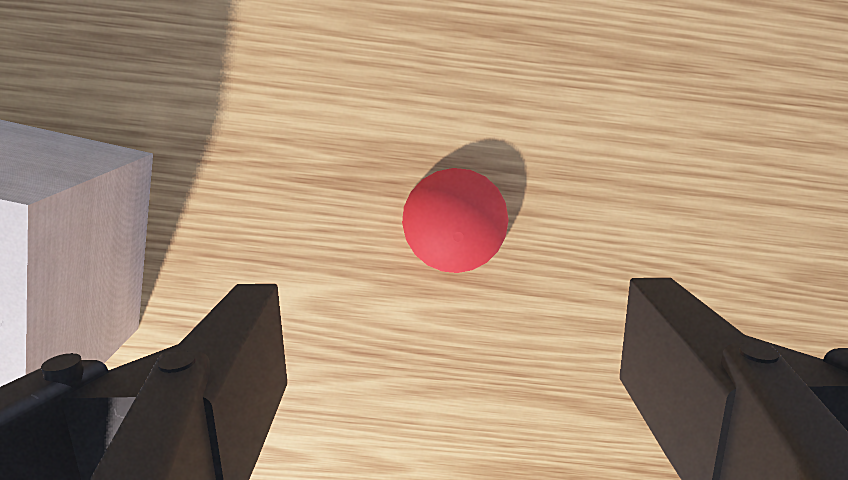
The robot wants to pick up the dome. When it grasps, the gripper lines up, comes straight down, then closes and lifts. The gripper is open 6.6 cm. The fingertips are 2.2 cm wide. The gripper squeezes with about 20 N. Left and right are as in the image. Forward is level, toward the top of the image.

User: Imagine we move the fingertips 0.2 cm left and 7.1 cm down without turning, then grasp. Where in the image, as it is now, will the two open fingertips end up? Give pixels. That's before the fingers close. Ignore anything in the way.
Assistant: (327, 225) and (540, 222)

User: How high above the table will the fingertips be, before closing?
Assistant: 1.5 cm

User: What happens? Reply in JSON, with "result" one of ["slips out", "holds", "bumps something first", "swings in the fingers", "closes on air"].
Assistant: {"result": "slips out"}

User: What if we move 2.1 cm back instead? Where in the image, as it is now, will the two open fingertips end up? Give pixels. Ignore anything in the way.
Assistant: (290, 426) and (613, 421)
